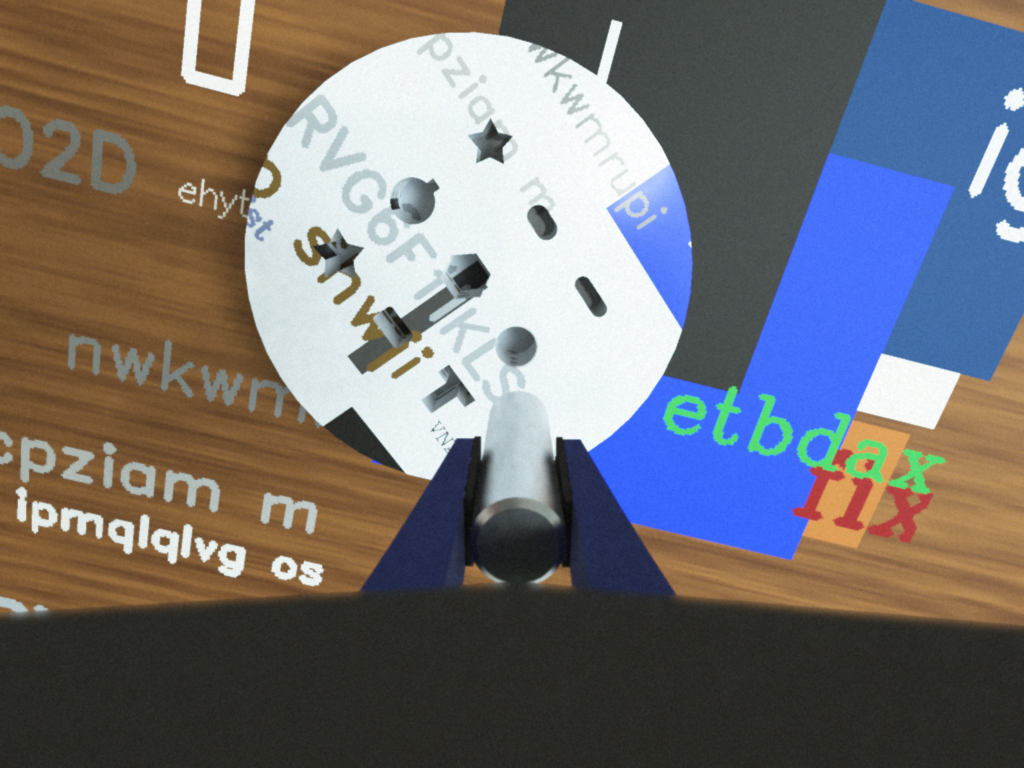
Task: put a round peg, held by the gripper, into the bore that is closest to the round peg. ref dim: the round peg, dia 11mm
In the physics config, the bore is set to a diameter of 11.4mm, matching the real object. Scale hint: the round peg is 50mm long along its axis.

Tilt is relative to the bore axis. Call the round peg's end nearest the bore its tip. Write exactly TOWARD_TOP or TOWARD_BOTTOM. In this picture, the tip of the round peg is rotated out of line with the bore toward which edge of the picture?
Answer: TOWARD_BOTTOM

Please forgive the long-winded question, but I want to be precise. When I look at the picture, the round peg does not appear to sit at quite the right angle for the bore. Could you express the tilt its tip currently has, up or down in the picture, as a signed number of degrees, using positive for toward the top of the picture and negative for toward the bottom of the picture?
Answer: -4°

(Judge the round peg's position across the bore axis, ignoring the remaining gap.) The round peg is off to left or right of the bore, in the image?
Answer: Right

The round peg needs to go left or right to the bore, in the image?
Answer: Left

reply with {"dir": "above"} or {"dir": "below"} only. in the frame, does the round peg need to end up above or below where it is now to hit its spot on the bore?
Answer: {"dir": "below"}

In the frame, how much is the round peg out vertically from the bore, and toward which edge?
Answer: 0.8 mm, toward the top edge

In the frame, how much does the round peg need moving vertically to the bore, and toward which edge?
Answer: 0.8 mm, toward the bottom edge
